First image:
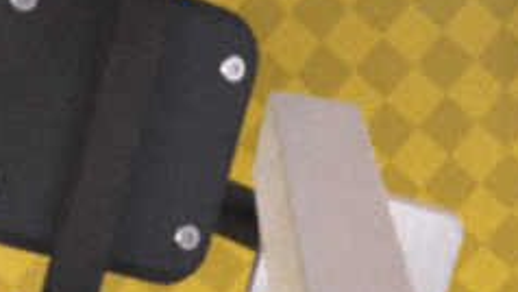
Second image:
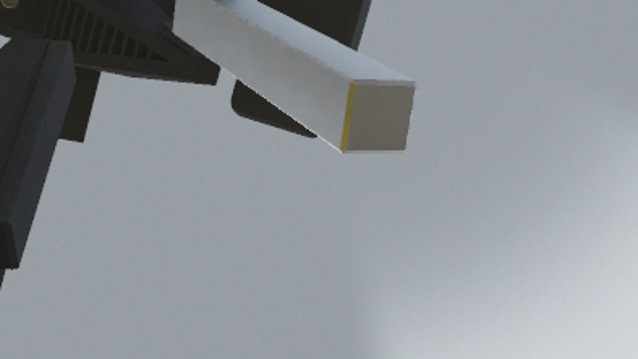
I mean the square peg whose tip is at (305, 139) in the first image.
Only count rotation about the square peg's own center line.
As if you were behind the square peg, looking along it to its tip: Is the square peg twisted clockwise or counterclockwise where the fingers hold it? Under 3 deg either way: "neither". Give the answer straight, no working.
Clockwise
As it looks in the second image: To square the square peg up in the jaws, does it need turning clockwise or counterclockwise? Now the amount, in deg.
Clockwise, 9.6 deg
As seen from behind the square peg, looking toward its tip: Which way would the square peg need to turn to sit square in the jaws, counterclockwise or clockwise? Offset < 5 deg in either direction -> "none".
Counterclockwise
